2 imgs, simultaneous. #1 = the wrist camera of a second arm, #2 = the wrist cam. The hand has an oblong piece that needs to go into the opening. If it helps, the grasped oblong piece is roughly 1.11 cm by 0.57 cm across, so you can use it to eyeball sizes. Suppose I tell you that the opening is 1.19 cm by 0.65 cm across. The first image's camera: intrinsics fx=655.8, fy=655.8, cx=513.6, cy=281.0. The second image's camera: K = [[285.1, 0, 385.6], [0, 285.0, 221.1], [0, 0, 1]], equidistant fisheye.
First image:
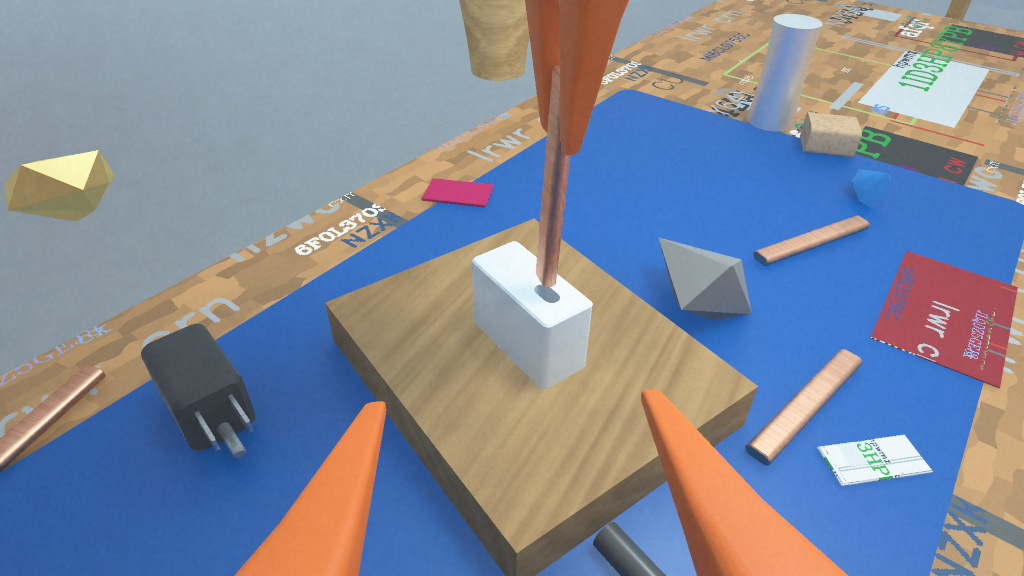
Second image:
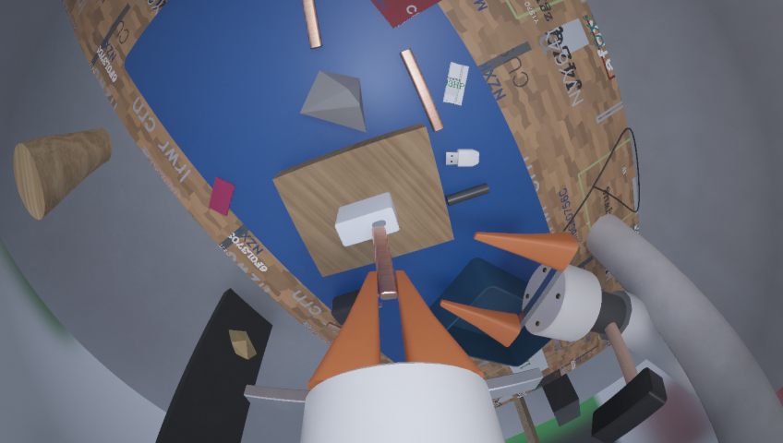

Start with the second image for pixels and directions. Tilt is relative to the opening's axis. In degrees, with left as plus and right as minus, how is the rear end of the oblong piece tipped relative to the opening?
-3°
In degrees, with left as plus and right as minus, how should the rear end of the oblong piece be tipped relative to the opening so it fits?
+3°
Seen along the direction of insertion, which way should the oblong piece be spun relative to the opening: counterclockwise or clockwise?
It should be spun counterclockwise.
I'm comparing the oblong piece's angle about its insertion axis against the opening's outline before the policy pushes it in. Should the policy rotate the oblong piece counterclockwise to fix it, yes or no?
Yes.
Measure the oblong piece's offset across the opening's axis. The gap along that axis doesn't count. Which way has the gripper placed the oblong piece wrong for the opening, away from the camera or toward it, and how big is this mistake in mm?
Away from the camera, 0.7 mm.
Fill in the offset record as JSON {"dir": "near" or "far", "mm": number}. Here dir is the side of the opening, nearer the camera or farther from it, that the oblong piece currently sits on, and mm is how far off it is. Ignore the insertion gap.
{"dir": "far", "mm": 0.7}
